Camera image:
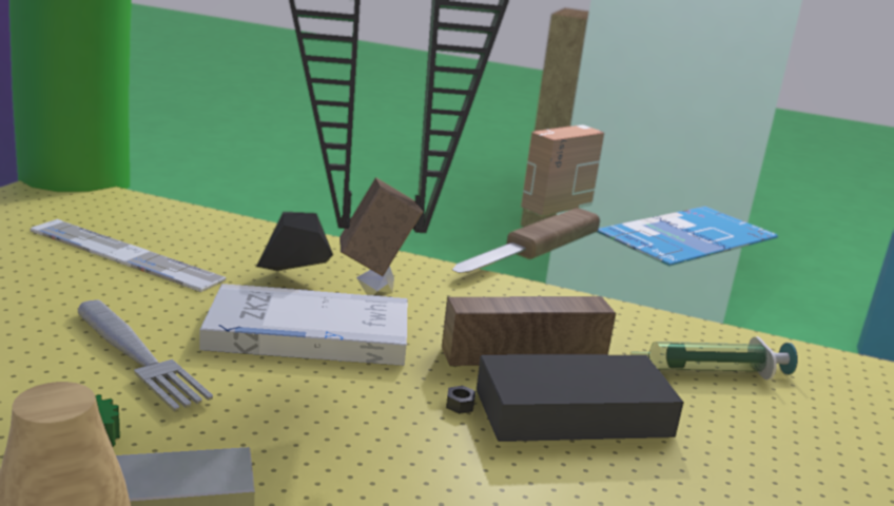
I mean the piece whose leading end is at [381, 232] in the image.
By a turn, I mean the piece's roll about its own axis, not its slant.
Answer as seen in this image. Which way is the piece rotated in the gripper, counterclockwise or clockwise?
Clockwise
